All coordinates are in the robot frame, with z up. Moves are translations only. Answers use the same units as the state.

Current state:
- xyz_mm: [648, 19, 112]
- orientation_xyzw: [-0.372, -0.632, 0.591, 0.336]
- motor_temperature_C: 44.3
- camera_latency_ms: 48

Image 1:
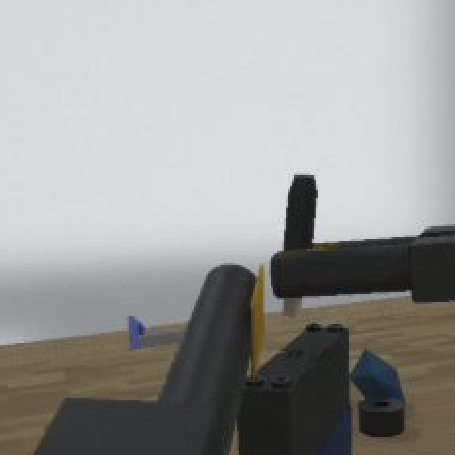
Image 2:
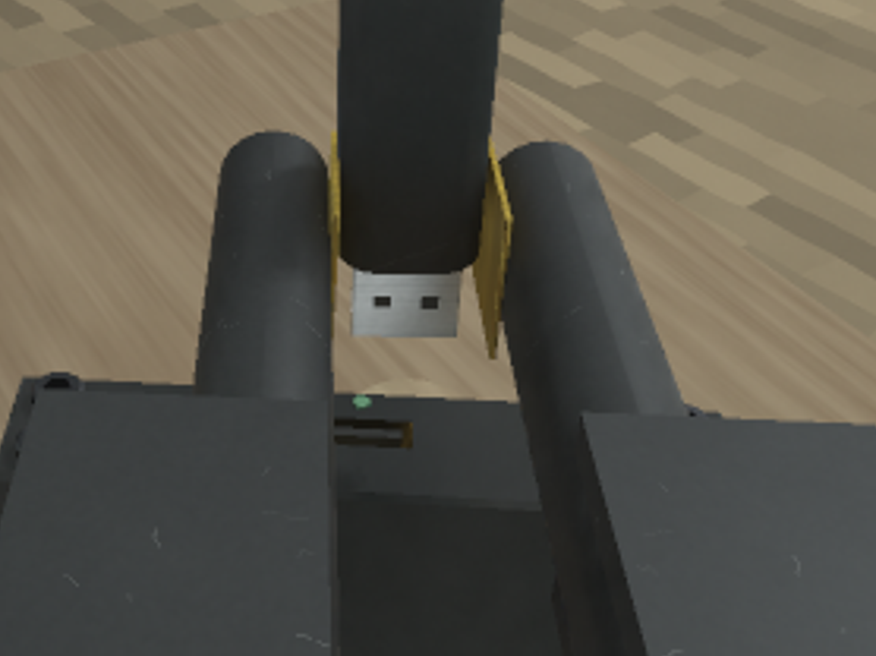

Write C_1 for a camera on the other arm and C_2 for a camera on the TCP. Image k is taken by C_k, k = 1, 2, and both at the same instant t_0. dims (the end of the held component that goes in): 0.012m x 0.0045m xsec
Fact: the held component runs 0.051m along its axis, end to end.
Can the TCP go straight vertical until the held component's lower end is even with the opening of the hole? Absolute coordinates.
[648, 19, 97]
